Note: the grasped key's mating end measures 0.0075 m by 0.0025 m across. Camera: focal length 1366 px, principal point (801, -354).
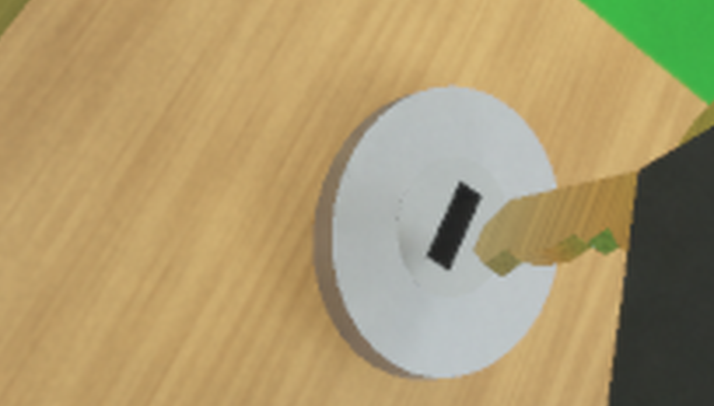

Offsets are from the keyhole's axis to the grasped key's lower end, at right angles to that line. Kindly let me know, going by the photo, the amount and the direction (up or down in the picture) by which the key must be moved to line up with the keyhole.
Up, 2 mm
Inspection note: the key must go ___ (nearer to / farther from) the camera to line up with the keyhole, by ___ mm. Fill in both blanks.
Farther from, 2 mm
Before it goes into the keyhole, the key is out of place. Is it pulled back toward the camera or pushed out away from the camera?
Pulled back
